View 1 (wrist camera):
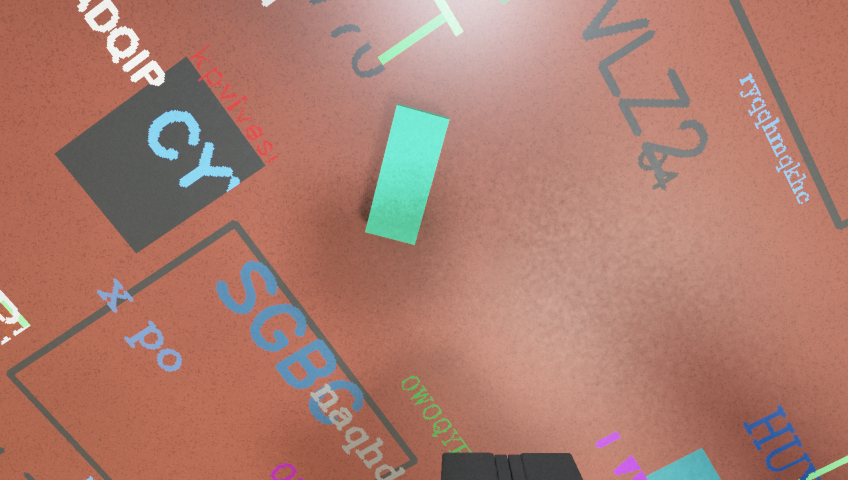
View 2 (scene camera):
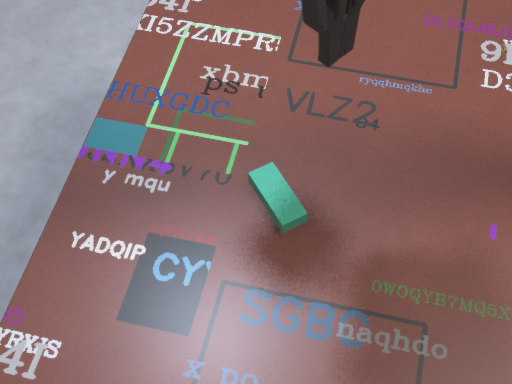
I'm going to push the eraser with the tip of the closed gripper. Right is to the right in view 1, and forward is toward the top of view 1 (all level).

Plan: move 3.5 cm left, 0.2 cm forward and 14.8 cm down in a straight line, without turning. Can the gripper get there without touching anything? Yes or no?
Yes
